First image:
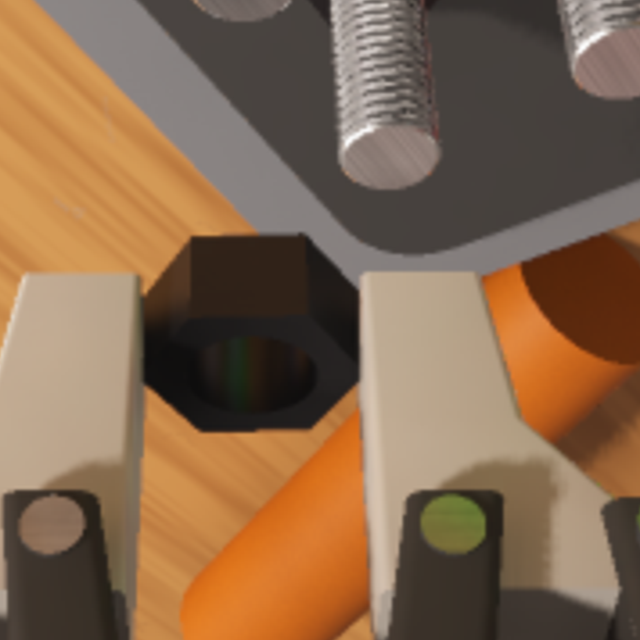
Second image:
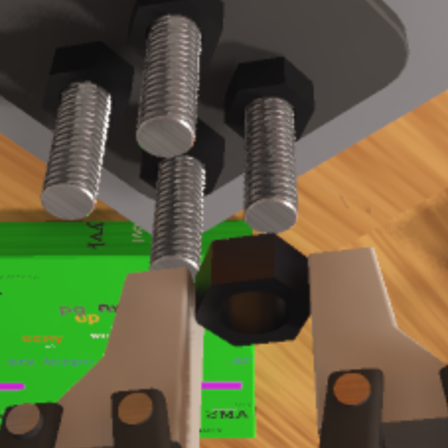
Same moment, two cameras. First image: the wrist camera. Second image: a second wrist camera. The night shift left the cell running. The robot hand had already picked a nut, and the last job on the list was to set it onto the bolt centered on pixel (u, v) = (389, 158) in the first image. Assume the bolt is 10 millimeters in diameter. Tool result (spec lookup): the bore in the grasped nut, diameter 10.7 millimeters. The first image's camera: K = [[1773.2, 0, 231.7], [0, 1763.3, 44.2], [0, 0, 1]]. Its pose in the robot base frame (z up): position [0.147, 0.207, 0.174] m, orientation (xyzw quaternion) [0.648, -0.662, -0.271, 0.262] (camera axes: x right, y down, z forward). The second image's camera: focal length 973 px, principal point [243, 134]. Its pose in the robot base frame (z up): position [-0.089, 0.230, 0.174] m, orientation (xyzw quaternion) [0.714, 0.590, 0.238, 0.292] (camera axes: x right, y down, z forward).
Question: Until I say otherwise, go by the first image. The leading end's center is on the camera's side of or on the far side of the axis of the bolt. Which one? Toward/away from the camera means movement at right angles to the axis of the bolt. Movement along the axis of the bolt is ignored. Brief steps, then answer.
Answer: The first image: leading end at [251, 292], bolt at [389, 158]
The second image: leading end at [253, 267], bolt at [165, 138]
Let g be the gap along the axis, d the offset away from the first image's camera, and s the offset to the right in the first image
s ≈ -12.9 mm
In the first image it looks 10.4 mm out along the axis: 0.74 g + 0.67 d + 0.03 s = 10.4
In the second image it looks 18.6 mm out along the axis: 0.7 g - 0.67 d + 0.25 s = 18.6
Solving: g = 22.6 mm, d = -8.9 mm
Final answer: Camera's side
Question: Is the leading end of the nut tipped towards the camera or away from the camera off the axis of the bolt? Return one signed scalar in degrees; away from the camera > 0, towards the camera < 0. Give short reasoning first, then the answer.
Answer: Leading end at [251, 292]
10 mm back along its center line: [252, 391]
If it were straight, that would be at [252, 391]
The difference has a component of 0.0 px towards the camera
At about 7.2 px/mm, that's 0.0 / 7.2 = 0.0 mm
Its tail end leans asin(0.0 / 10) = 0° that way
Final answer: 0
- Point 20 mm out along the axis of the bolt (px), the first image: [403, 326]
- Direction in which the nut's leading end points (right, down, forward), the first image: [0.00, -0.70, 0.72]
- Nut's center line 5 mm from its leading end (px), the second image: [253, 294]
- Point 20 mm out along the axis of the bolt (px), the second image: [157, 230]
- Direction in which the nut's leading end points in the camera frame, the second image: [0.00, -0.70, 0.72]
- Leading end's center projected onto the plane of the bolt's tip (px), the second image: [253, 162]
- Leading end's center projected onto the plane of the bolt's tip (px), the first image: [250, 100]
